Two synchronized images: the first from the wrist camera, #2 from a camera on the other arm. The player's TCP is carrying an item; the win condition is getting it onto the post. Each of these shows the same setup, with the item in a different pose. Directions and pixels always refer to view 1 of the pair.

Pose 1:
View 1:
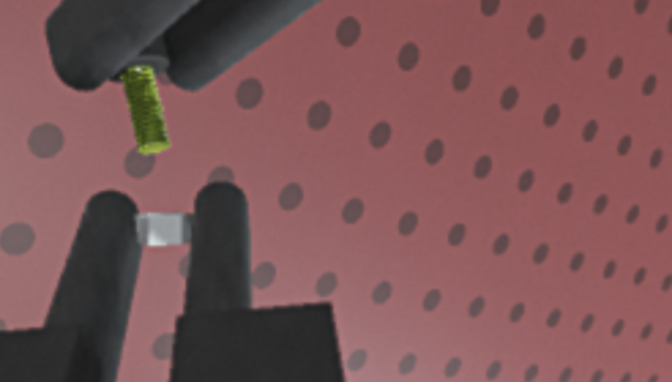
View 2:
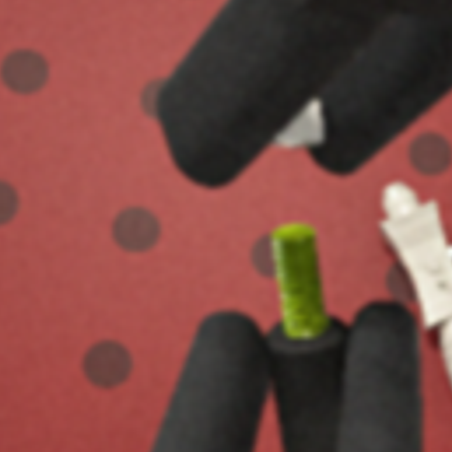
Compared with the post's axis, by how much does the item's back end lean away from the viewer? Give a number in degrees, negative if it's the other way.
14
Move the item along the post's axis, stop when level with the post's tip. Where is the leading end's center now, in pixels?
x=151, y=150
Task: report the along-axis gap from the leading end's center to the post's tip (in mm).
11.7

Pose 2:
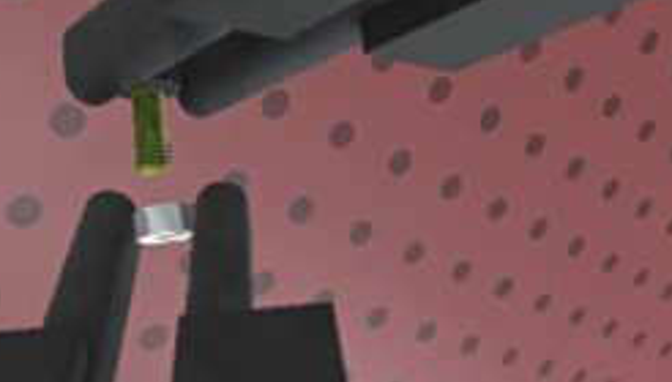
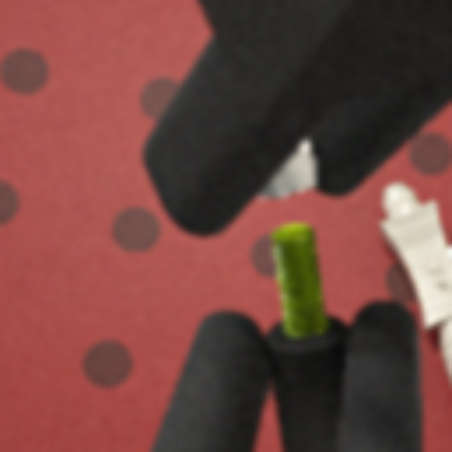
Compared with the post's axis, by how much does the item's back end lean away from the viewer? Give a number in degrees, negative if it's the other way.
-1
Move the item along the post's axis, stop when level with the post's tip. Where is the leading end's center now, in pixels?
x=161, y=169
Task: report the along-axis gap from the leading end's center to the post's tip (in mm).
7.2

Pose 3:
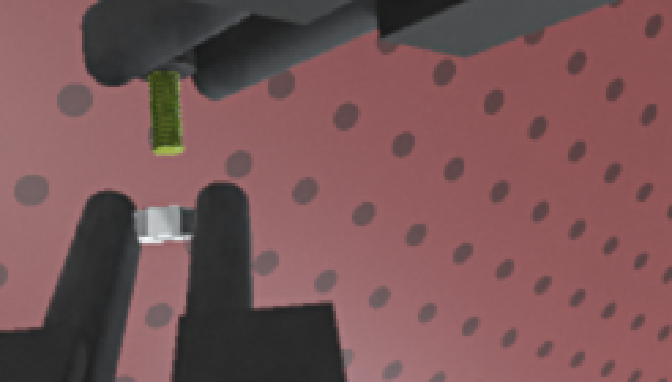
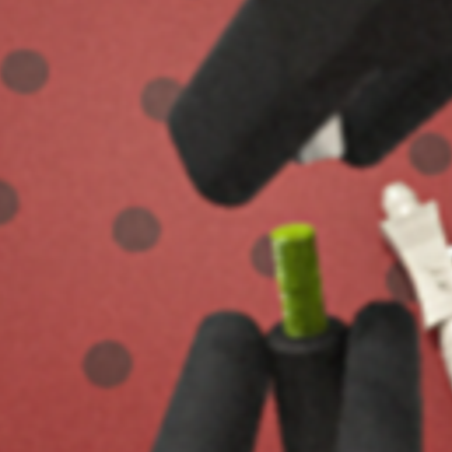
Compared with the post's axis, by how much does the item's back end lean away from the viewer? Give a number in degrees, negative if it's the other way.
2
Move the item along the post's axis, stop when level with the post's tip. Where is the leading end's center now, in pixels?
x=160, y=147
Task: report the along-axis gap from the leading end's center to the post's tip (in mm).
11.3

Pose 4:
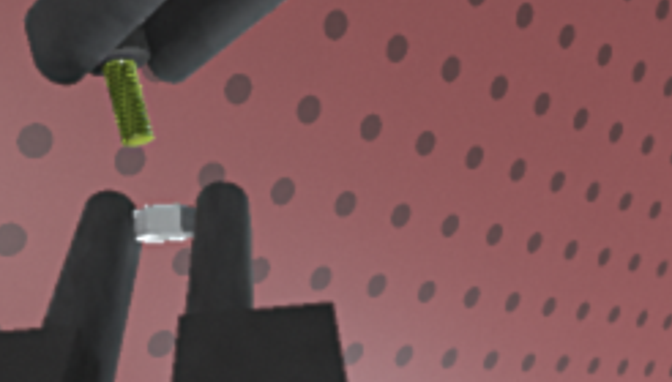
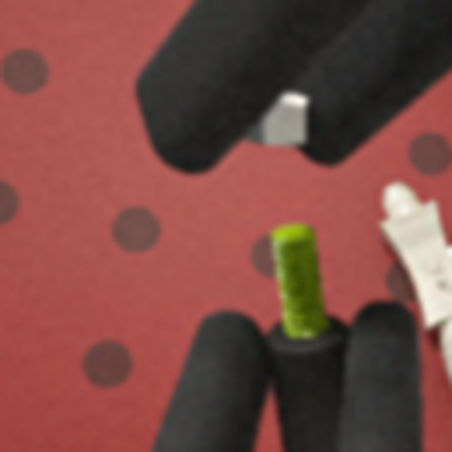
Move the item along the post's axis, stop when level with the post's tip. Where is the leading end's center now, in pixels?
x=146, y=141
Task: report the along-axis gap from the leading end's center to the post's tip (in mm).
12.8
